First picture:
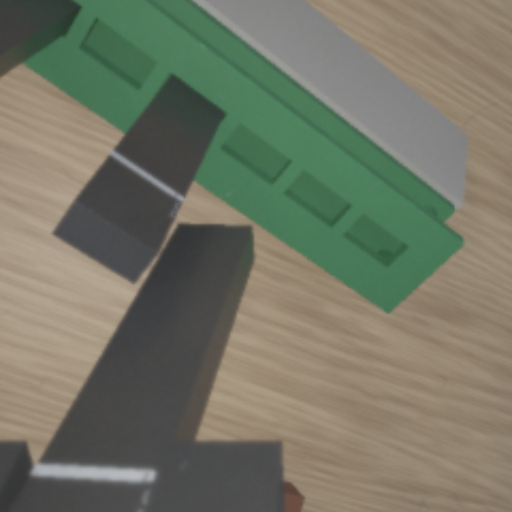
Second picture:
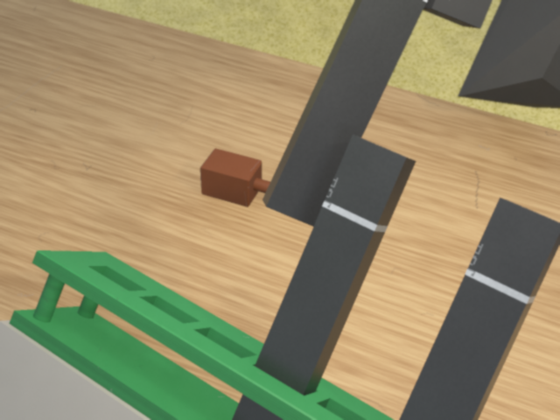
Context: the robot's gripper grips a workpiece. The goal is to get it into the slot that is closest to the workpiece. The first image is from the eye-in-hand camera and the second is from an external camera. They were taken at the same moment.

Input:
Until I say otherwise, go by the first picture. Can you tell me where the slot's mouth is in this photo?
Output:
(256, 154)
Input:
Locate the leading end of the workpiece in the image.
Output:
(217, 241)
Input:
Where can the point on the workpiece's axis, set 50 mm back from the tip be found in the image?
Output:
(135, 422)
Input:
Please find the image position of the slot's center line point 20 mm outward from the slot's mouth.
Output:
(244, 192)
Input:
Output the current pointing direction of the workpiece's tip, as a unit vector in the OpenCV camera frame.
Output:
[0.08, -0.49, 0.87]
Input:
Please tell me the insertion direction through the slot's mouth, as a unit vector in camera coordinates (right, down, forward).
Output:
[0.04, -0.53, 0.84]
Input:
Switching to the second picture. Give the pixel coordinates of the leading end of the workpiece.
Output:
(289, 214)
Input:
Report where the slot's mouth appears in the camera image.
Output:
(225, 342)
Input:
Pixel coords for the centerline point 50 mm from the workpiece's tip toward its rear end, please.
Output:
(375, 32)
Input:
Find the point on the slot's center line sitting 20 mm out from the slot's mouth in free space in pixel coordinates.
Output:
(254, 271)
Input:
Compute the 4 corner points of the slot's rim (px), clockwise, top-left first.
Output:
(193, 329), (210, 327), (257, 355), (241, 358)
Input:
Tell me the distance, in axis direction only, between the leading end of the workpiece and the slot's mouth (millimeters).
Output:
36.6 mm
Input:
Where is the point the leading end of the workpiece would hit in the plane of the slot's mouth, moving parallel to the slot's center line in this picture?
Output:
(235, 342)
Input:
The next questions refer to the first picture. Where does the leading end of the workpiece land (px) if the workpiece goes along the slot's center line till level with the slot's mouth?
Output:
(243, 163)
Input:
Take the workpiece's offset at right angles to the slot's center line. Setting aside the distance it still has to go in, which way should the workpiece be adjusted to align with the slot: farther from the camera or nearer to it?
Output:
Nearer
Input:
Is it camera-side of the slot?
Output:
No.
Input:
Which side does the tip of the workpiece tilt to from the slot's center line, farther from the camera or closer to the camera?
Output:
Farther
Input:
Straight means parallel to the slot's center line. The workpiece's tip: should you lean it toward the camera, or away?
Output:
toward
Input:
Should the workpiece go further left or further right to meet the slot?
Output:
right
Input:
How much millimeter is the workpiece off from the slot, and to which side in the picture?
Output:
2.2 mm to the left
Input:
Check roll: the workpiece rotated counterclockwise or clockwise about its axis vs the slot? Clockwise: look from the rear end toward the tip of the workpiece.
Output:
Counterclockwise
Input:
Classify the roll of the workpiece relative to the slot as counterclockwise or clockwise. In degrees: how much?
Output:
Counterclockwise, 38.7°
